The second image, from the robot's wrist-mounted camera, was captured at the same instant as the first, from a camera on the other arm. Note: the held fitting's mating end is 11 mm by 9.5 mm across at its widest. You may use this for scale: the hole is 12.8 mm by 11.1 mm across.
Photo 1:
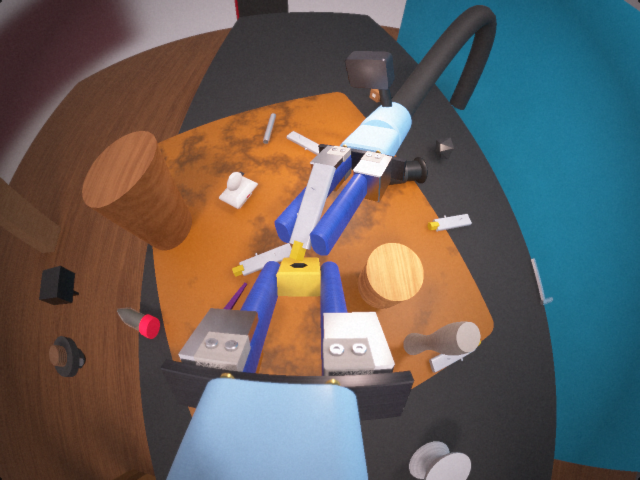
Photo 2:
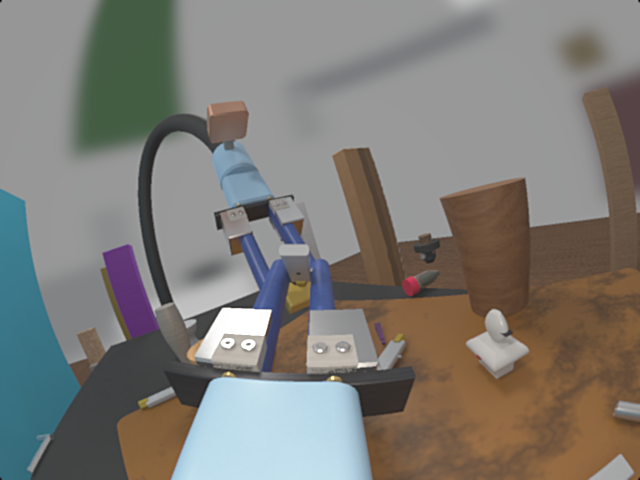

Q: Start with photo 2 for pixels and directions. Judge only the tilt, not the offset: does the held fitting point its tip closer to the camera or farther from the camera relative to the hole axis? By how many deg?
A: 17.6 degrees farther
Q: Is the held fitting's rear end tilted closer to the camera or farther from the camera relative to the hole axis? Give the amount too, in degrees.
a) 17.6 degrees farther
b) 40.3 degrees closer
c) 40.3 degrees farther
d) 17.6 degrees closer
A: d
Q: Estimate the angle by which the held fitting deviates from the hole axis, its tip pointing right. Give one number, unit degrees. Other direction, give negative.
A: 7.8
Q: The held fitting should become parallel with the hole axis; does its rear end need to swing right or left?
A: Right
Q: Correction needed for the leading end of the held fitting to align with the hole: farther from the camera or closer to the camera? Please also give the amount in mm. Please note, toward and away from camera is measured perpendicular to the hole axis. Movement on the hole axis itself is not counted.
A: 2.4 mm farther
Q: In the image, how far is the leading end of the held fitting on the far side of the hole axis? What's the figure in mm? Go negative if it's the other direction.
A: -2.4
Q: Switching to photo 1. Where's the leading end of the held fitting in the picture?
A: (295, 258)
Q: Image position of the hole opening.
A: (298, 265)
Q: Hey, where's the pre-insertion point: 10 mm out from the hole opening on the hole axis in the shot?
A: (298, 251)
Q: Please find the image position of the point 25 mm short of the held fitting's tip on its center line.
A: (306, 224)
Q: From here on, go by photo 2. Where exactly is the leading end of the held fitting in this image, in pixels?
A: (301, 281)
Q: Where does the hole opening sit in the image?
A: (295, 278)
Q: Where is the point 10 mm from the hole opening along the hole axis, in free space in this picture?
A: (297, 272)
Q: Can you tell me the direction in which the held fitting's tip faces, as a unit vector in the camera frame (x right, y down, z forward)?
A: [-0.01, 0.40, 0.92]
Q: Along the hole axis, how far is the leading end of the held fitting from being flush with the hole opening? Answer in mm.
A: 3.1 mm
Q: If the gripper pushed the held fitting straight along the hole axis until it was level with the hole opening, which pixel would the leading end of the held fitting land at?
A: (301, 282)
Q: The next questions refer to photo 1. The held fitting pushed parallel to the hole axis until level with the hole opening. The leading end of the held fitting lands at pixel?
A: (295, 263)
